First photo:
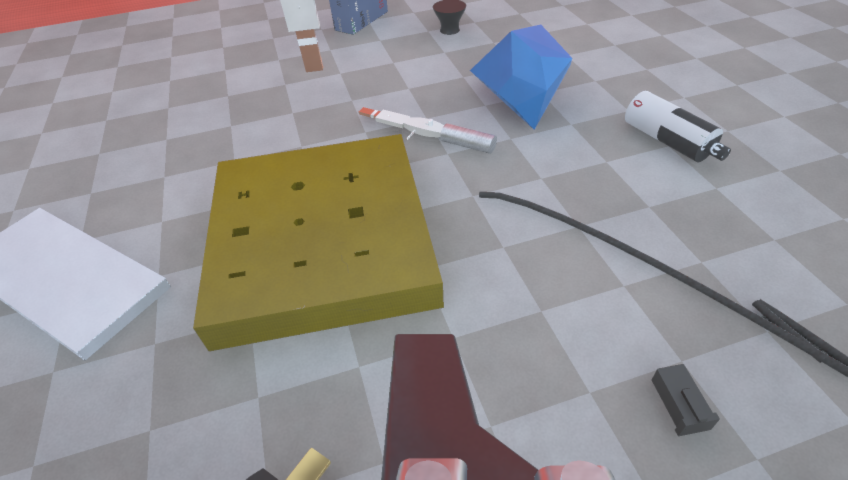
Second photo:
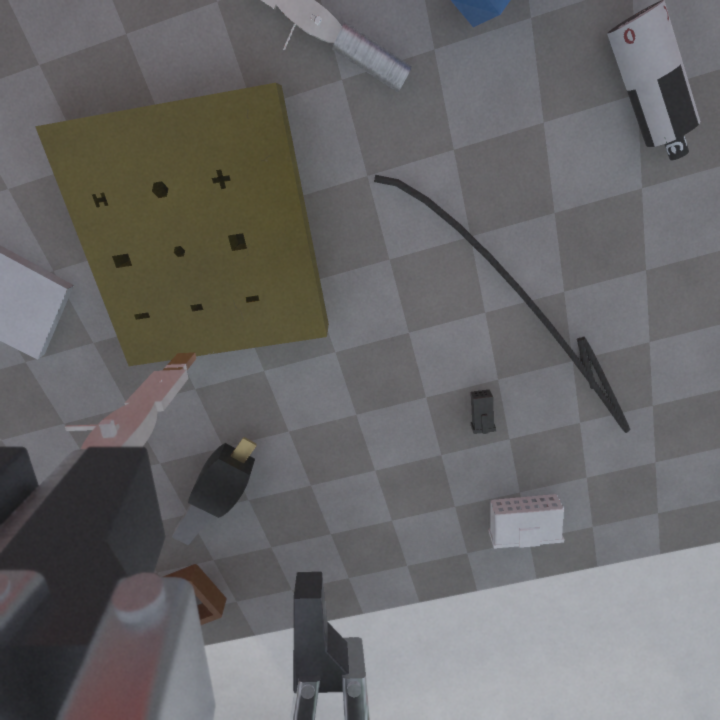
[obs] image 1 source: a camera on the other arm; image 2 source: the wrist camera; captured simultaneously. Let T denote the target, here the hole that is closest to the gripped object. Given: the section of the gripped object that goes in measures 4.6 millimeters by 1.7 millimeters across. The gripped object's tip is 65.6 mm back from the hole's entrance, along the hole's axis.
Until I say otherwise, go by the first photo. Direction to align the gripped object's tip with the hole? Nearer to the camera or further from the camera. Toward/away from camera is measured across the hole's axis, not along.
nearer
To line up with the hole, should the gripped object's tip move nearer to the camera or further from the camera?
nearer
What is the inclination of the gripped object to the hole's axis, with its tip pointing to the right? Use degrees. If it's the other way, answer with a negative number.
1
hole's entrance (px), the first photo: [361, 253]
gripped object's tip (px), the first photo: [314, 70]
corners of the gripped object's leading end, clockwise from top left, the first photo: [306, 69], [323, 67], [323, 70], [306, 72]
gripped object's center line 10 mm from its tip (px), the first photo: [305, 32]
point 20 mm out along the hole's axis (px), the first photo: [353, 211]
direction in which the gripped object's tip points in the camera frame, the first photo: [0.08, 0.70, 0.71]
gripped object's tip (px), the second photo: [187, 355]
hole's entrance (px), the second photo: [252, 299]
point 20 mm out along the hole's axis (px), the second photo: [241, 317]
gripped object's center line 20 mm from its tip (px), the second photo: [156, 392]
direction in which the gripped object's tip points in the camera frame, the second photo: [0.03, -0.41, 0.91]
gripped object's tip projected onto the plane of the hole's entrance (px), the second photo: [240, 282]
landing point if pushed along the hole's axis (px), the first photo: [352, 240]
